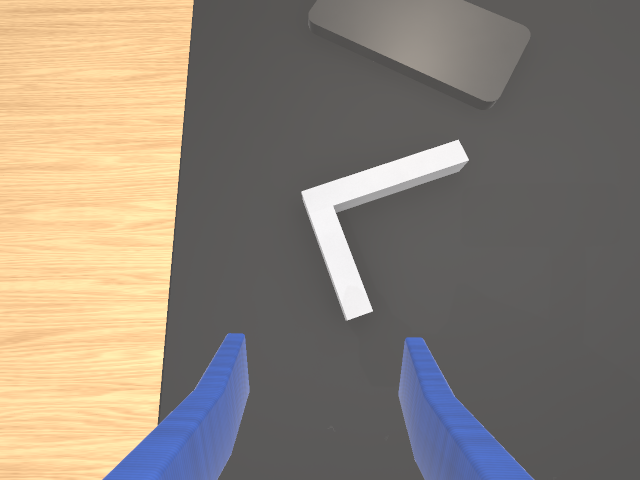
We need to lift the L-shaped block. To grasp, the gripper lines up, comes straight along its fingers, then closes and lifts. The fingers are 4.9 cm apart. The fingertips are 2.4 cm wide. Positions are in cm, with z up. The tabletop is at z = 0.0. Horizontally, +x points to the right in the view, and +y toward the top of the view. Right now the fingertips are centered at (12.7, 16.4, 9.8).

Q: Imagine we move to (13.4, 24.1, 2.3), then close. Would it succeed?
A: No.

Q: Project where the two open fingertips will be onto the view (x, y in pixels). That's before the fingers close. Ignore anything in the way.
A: (295, 212) and (377, 214)

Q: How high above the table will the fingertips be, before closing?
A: 2.3 cm

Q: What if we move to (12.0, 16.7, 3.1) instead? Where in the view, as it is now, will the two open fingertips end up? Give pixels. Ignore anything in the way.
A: (263, 343) and (358, 345)

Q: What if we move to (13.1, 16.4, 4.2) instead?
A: (281, 350) and (382, 353)

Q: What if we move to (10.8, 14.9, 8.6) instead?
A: (199, 406) and (341, 410)

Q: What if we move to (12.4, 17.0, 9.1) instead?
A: (244, 342) and (387, 346)
